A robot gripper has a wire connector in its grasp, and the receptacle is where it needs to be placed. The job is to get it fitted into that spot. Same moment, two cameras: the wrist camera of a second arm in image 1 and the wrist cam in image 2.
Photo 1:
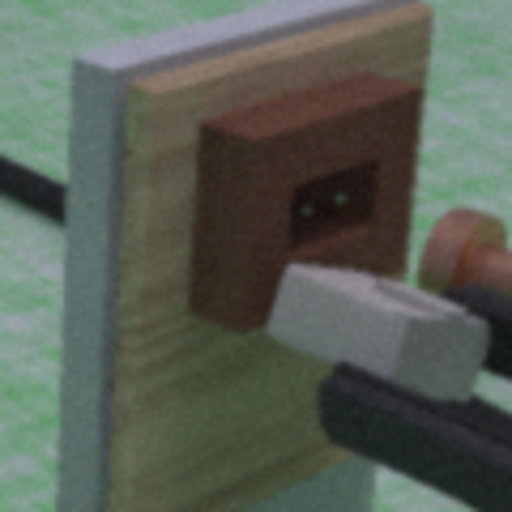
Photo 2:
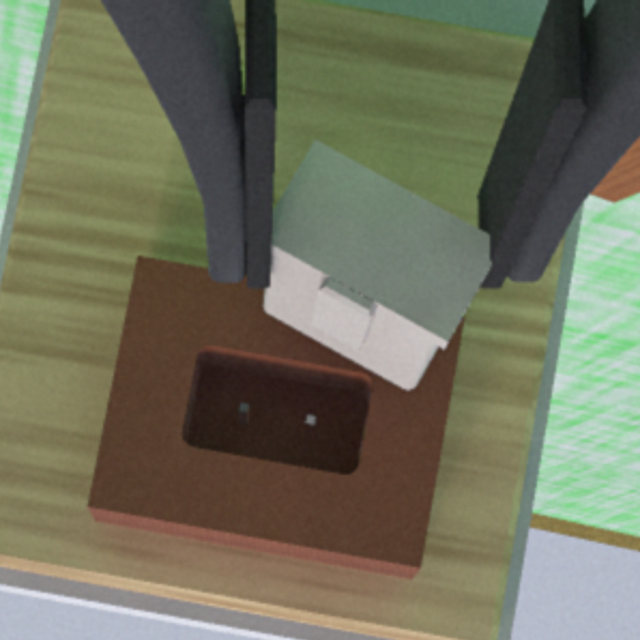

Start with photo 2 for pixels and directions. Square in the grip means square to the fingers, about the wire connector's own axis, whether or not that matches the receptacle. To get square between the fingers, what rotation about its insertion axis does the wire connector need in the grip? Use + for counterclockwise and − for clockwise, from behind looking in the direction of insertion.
29°

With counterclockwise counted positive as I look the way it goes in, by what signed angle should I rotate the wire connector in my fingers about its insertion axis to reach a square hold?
29°

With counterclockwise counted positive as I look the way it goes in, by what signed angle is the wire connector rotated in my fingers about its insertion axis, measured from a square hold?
-29°

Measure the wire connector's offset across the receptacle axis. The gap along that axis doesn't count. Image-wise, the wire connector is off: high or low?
High

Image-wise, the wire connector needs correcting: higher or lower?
Lower

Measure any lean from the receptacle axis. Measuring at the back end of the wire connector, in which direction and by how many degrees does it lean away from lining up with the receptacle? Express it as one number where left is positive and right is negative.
-2°

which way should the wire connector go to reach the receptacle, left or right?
left

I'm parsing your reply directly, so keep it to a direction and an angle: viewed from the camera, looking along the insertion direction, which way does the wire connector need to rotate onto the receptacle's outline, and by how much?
counterclockwise 19°

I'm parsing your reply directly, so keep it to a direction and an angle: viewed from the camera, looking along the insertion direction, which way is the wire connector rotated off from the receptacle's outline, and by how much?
clockwise 19°

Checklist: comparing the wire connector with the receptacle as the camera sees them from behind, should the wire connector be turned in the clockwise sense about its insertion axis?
No
